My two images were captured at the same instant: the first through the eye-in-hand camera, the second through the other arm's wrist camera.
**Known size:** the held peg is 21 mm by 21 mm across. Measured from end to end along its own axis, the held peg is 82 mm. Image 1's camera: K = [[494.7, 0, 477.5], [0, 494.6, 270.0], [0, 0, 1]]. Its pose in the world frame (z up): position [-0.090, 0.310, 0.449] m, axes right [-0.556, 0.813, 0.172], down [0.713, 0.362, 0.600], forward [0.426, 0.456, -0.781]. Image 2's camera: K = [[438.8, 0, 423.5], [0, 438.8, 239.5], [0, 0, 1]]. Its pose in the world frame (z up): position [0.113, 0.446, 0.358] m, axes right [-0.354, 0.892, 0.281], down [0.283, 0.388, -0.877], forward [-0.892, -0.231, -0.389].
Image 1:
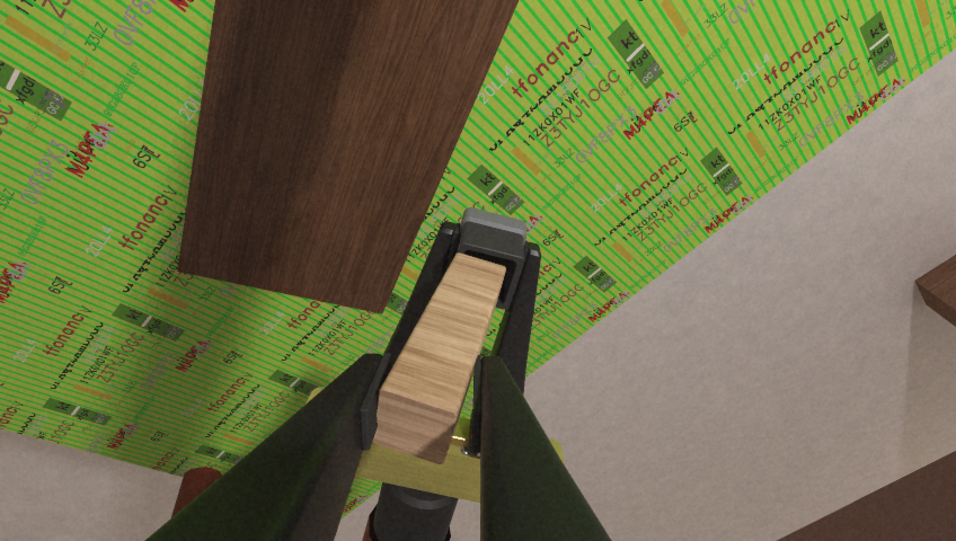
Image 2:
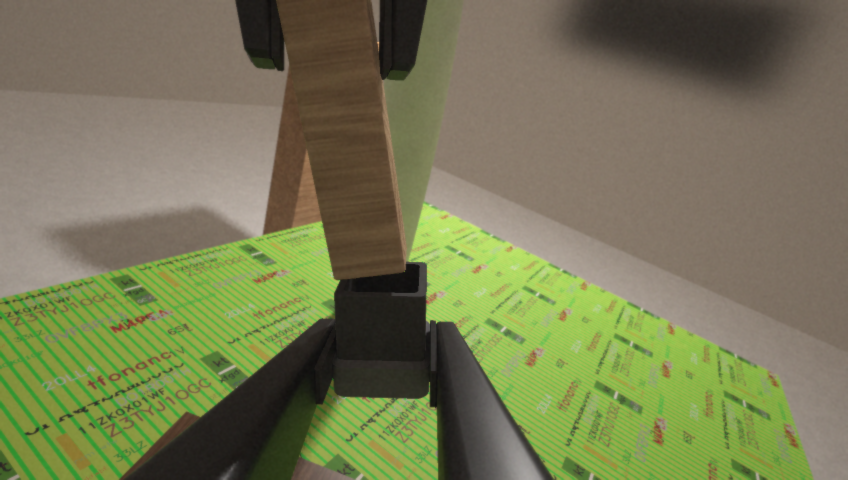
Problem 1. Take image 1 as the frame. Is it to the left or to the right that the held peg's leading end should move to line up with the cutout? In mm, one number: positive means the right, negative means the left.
3

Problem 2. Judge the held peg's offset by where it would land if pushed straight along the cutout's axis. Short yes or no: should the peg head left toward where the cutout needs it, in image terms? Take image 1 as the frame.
No

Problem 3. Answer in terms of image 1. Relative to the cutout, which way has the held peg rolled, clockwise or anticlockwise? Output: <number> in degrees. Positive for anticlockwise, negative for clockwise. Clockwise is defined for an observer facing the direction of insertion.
1.4

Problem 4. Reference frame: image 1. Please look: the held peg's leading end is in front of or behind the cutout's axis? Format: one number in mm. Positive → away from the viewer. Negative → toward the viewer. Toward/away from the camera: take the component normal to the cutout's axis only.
-1

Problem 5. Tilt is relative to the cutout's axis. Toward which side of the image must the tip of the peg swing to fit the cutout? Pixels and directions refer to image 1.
Left

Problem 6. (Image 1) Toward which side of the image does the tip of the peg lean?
Right

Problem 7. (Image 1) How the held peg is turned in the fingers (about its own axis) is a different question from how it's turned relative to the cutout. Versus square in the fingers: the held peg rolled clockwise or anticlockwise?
clockwise

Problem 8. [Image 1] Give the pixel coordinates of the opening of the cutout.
(484, 277)

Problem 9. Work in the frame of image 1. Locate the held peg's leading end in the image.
(476, 281)

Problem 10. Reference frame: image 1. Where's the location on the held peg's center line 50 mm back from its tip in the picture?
(443, 355)

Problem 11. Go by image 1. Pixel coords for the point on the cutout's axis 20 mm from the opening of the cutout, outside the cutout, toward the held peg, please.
(482, 304)

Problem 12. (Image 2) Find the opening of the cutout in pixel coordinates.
(384, 276)

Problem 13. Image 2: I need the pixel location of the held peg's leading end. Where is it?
(372, 263)

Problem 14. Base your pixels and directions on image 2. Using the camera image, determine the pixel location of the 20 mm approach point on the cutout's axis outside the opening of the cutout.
(383, 215)

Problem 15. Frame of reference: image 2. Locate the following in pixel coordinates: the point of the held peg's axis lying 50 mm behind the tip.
(343, 95)

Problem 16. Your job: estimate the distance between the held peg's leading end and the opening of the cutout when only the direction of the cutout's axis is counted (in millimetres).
4 mm

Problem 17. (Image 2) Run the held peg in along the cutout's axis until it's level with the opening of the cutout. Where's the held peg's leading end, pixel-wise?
(372, 276)

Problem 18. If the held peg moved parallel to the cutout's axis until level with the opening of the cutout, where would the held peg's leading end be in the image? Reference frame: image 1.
(476, 275)
